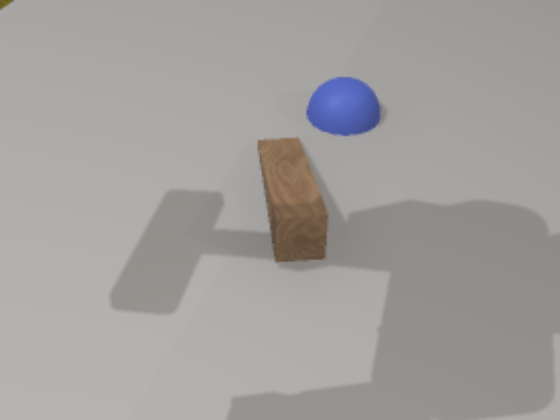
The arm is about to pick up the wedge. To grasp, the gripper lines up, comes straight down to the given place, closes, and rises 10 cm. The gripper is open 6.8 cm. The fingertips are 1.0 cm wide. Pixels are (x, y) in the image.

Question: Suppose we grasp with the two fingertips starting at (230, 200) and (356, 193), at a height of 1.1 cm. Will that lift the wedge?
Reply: Yes.
